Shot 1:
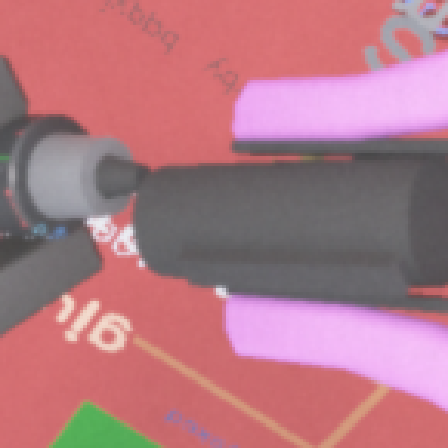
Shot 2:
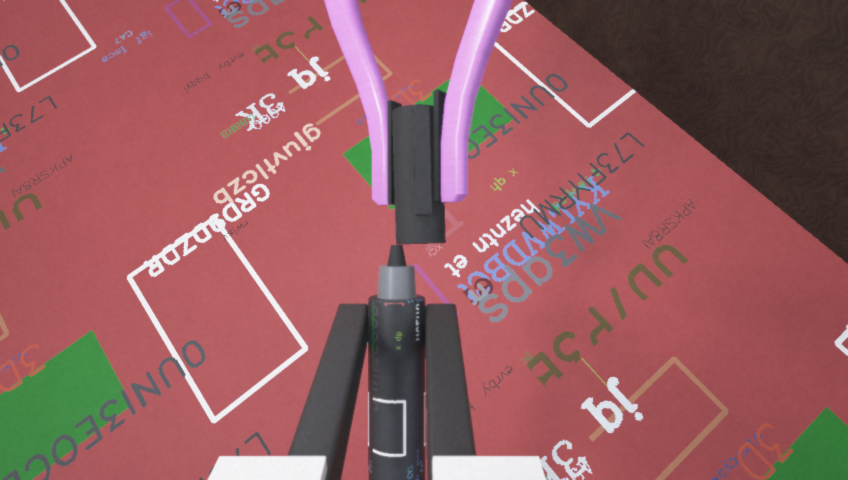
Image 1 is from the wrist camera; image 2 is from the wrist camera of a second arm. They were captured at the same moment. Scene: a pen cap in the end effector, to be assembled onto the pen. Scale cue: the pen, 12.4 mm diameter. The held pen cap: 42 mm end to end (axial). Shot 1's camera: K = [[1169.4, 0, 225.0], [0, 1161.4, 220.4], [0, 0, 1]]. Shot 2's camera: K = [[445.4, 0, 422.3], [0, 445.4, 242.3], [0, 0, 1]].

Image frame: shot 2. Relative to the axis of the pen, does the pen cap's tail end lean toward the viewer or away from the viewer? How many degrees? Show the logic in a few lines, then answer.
Leading end at [420, 243]
30 mm back along its center line: [418, 148]
If it were straight, that would be at [420, 148]
The difference has a component of 0.4 px away from the viewer
At about 0.6 px/mm, that's 0.4 / 0.6 = 0.7 mm
Its tail end leans asin(0.7 / 30) = 1° that way, so its leading end points toward the viewer
Answer: away, 1°

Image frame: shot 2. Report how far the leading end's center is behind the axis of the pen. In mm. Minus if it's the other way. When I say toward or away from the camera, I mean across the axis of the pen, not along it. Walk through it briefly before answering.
Shot 2: leading end at [420, 243], pen at [396, 245]
Shot 1: leading end at [168, 221], pen at [144, 177]
Let g be the gap along the axis, d the offset away from shot 2's camera, and s the offset to the right in shot 2
s ≈ 7.6 mm
In shot 2 it looks 0.4 mm out along the axis: 1.0 g + 0.03 d = 0.4
In shot 1 it looks 6.0 mm across the axis (down is positive): -0.59 d + 0.81 s = 6.0
Solving: g = 0.4 mm, d = 0.3 mm
Answer: 0.3

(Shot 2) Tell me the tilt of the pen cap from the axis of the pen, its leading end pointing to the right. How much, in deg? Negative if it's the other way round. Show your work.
Leading end at [420, 243]
30 mm back along its center line: [418, 148]
If it were straight, that would be at [420, 148]
The difference has a component of 2.7 px to the left
At about 3.18 px/mm, that's 2.7 / 3.18 = 0.8 mm
Its tail end leans asin(0.8 / 30) = 2° that way, so its leading end points to the right
Answer: 2
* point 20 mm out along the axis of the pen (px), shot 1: [264, 179]
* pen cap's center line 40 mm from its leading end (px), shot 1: [428, 221]
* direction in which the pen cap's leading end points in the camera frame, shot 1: [-0.79, 0.00, 0.61]
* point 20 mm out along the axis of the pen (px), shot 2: [396, 181]
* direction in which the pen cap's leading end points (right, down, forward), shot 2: [0.03, 1.00, 0.00]
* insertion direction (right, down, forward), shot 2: [0.00, 1.00, 0.02]
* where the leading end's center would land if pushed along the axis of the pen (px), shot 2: [420, 245]
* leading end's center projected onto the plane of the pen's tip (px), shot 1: [166, 221]
